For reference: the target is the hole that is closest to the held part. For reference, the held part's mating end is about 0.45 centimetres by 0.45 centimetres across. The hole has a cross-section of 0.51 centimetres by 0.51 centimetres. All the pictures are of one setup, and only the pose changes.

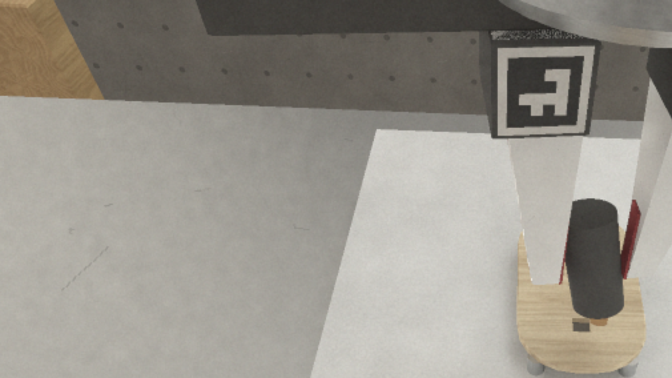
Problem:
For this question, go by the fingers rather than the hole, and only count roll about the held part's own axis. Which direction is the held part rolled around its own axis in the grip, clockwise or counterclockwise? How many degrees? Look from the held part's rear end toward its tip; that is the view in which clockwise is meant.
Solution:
20° clockwise
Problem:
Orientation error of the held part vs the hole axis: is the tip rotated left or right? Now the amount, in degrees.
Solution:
12° right
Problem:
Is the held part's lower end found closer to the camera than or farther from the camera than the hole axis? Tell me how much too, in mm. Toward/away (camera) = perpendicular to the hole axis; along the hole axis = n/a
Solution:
4 mm closer

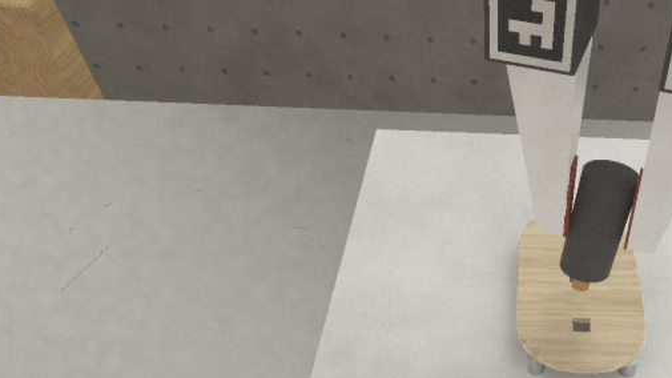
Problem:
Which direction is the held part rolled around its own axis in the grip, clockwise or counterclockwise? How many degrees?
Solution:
7° counterclockwise
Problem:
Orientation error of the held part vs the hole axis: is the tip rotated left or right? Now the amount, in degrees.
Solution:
5° left
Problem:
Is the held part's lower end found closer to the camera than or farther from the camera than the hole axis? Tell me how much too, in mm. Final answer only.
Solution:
4 mm farther

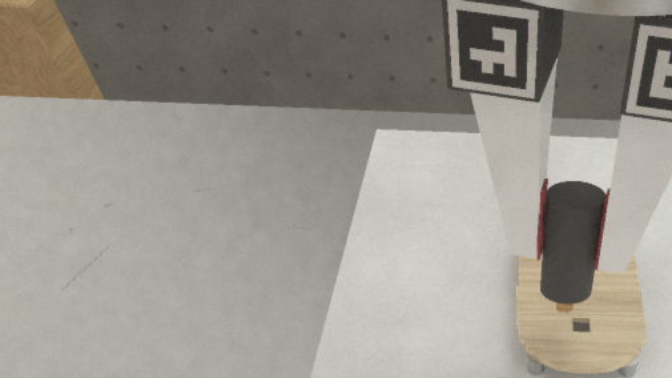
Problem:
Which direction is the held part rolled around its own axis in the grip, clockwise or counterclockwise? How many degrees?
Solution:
10° counterclockwise
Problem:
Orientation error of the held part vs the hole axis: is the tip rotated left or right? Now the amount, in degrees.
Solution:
0°
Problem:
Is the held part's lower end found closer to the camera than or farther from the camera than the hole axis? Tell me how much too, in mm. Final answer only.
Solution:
2 mm closer

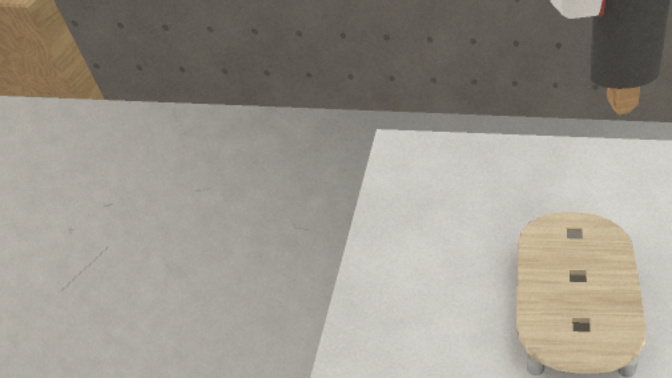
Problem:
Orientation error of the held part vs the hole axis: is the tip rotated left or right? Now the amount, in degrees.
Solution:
4° right
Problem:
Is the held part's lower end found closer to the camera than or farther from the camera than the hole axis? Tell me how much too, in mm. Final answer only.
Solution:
5 mm closer

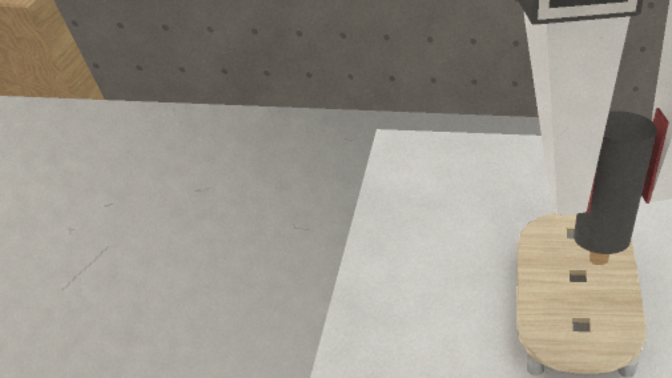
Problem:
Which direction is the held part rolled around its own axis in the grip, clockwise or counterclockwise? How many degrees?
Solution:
20° clockwise
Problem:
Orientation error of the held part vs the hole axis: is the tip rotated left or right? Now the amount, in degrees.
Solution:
1° left
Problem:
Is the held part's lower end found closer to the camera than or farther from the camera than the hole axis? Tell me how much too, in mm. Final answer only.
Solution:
3 mm closer

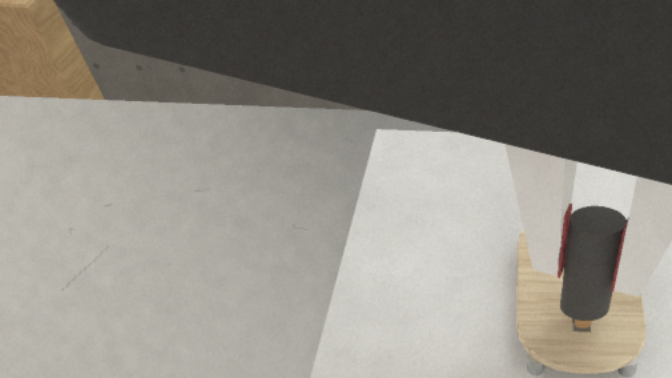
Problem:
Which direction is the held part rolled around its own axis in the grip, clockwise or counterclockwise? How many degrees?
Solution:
17° counterclockwise
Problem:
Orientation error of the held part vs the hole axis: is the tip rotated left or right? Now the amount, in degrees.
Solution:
0°
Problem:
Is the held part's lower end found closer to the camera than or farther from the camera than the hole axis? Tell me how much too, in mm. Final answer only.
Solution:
0 mm
